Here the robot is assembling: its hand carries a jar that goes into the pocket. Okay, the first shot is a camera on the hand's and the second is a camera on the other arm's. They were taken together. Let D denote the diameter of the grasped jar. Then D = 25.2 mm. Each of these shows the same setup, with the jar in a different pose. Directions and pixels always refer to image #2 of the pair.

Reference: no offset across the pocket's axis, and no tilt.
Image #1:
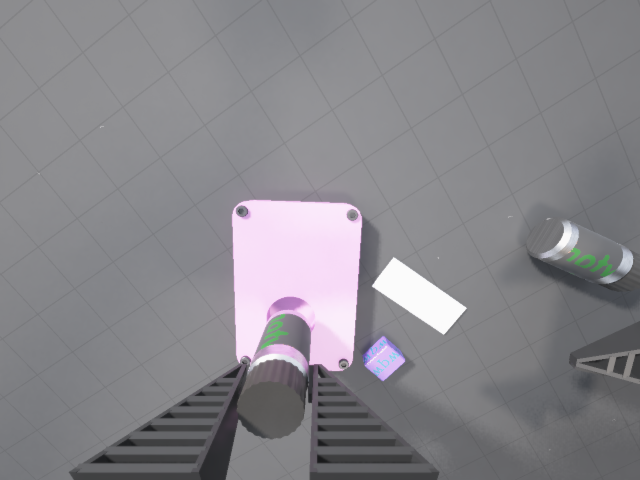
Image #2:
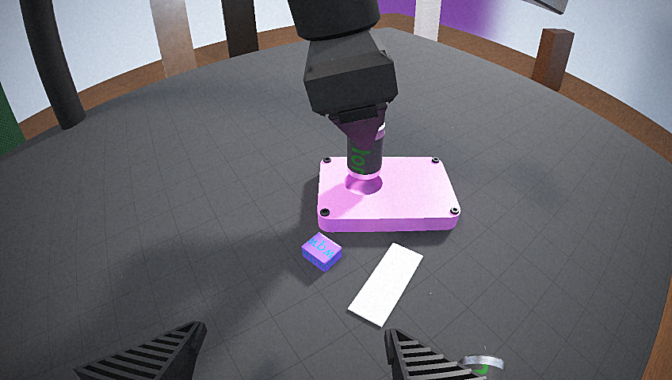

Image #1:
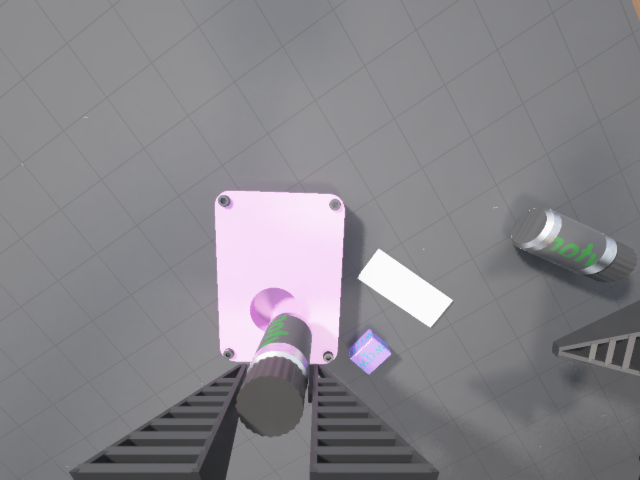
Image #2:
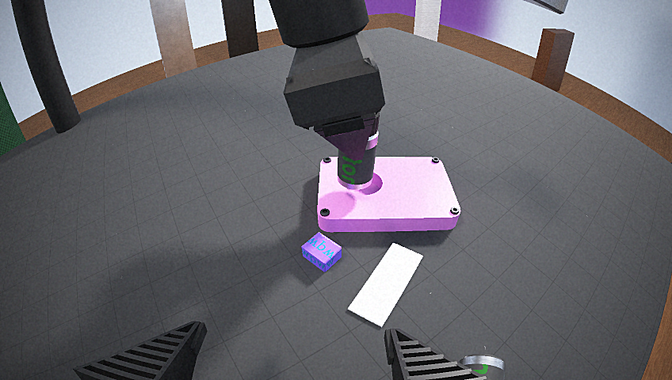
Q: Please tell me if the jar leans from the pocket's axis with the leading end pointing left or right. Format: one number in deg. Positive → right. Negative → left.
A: -3
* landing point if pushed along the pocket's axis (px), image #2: (354, 191)
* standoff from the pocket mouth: 10.3 mm

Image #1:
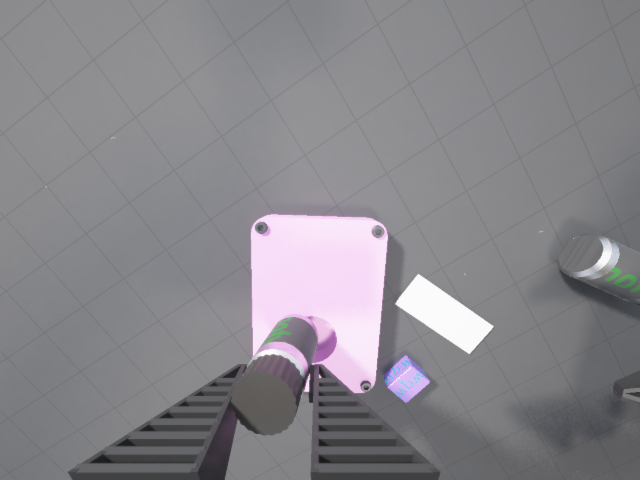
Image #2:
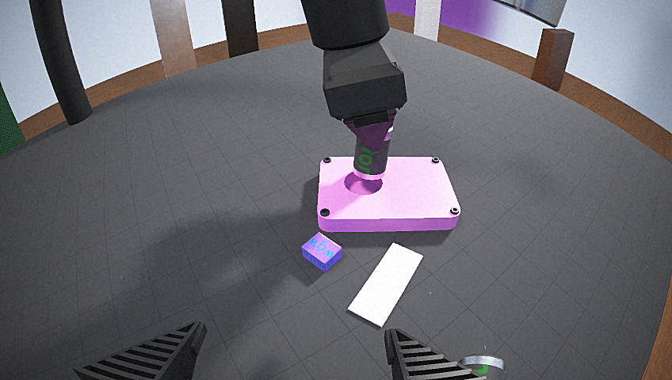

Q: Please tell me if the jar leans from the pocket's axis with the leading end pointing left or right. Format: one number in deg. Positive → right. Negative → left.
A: -5
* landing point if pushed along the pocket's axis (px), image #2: (368, 175)
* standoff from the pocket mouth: 1.8 mm

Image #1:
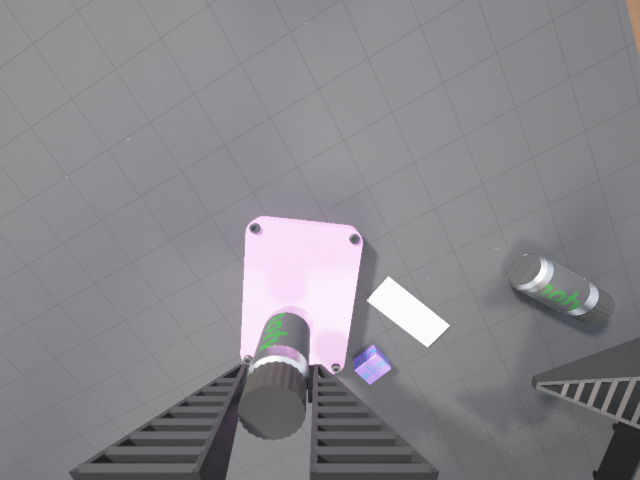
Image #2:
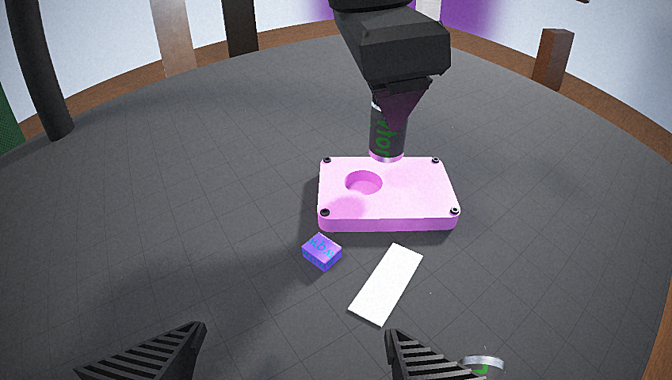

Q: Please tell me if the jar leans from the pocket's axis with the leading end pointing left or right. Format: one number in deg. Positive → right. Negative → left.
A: 0
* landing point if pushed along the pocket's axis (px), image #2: (383, 181)
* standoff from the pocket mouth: 25.3 mm

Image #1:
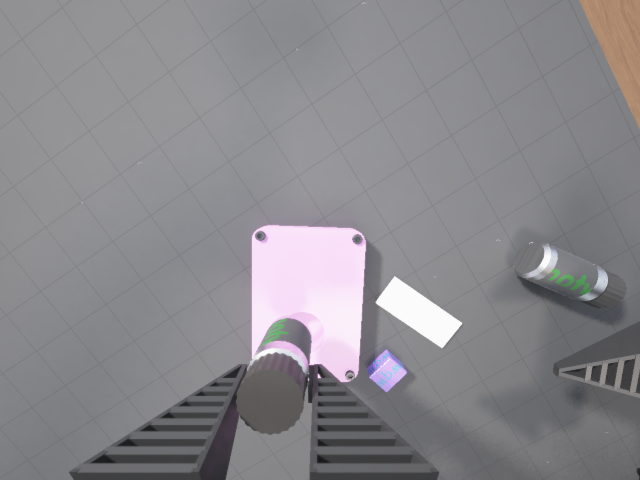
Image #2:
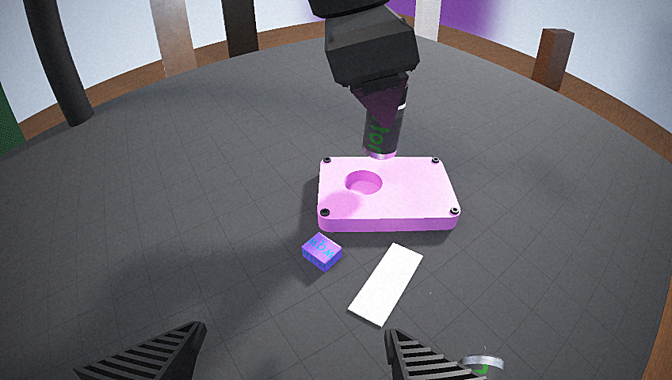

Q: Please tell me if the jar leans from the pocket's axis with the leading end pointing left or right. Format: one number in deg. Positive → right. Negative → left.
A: -4
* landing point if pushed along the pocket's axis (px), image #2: (376, 177)
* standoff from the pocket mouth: 24.4 mm
